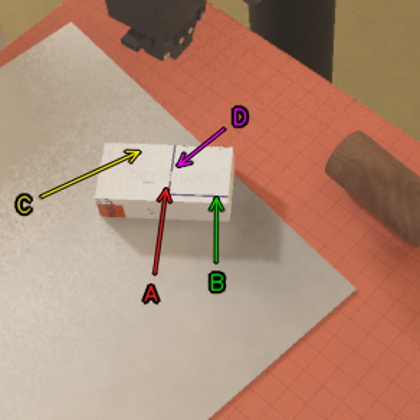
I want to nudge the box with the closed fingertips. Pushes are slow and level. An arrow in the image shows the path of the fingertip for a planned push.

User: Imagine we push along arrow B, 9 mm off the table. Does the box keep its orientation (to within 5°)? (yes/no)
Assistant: no
